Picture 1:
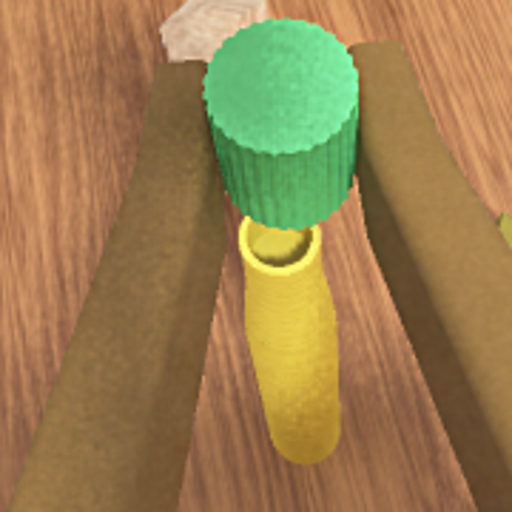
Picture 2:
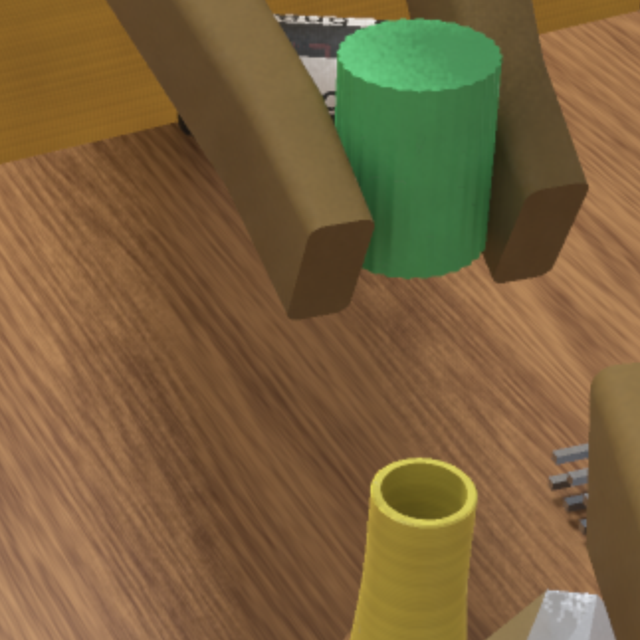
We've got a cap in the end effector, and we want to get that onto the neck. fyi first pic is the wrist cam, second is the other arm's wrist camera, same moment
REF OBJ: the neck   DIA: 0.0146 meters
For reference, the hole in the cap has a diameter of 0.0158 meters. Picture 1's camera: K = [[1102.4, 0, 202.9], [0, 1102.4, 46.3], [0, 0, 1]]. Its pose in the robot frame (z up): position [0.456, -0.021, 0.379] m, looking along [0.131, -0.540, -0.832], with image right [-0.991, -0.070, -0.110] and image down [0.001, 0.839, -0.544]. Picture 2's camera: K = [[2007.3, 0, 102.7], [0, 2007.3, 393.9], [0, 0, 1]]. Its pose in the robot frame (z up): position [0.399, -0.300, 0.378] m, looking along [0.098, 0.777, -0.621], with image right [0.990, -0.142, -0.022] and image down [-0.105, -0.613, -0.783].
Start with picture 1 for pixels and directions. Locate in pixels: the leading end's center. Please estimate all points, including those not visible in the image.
(288, 167)
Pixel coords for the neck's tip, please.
(279, 235)
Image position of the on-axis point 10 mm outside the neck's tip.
(276, 212)
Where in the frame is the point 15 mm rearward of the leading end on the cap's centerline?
(283, 121)
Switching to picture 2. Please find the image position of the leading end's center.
(408, 237)
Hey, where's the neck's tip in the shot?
(424, 490)
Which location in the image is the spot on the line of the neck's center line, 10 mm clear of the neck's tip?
(429, 434)
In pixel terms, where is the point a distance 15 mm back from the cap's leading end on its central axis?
(414, 133)
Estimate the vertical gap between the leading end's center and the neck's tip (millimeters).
38.4
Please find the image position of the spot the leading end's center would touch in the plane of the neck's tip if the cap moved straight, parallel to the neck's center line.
(388, 466)
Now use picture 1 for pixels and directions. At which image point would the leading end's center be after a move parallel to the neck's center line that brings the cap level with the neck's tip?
(298, 266)
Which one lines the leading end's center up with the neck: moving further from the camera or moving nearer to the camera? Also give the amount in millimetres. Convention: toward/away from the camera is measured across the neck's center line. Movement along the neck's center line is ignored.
6.2 mm further
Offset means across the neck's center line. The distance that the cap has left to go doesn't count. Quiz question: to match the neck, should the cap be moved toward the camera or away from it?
Away from it
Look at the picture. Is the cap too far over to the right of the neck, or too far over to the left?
right
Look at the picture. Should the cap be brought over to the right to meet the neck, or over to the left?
left
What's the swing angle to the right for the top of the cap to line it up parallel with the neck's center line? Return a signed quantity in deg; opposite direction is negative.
0
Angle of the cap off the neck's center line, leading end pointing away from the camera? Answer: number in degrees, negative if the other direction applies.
3
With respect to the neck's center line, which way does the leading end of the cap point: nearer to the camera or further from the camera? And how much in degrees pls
3° further
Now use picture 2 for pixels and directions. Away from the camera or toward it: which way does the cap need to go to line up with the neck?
toward
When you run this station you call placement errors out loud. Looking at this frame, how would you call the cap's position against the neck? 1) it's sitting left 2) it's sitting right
1
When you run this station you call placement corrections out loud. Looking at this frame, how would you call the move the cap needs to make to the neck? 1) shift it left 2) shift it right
2
